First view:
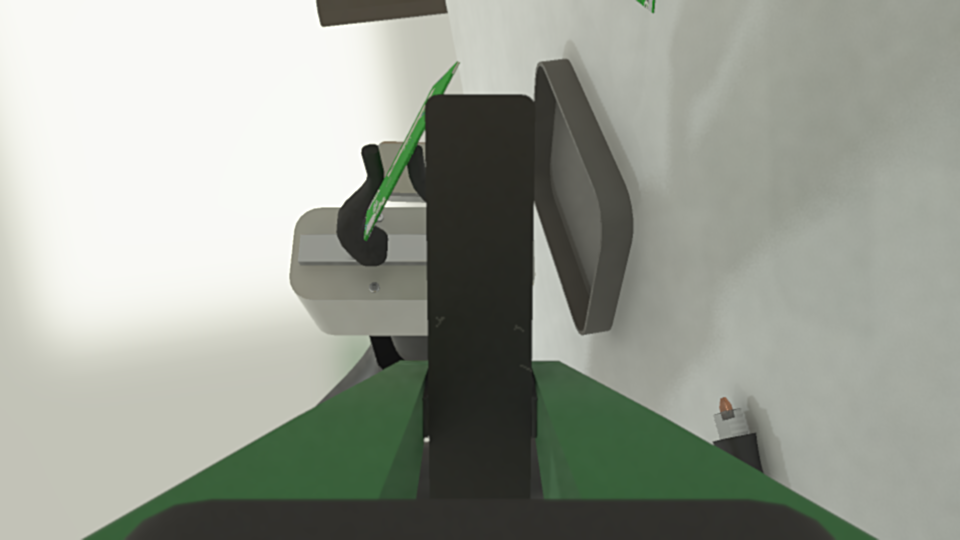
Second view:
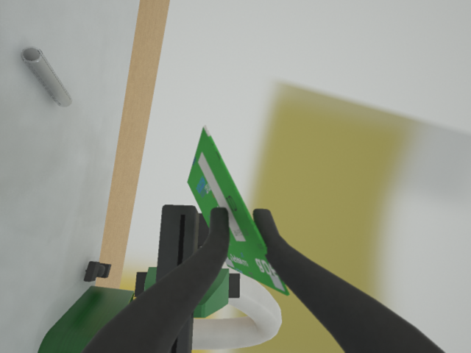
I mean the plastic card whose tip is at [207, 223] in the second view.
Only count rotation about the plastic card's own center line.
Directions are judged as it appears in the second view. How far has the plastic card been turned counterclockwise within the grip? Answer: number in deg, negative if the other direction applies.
29

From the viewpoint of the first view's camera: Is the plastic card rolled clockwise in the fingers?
Yes
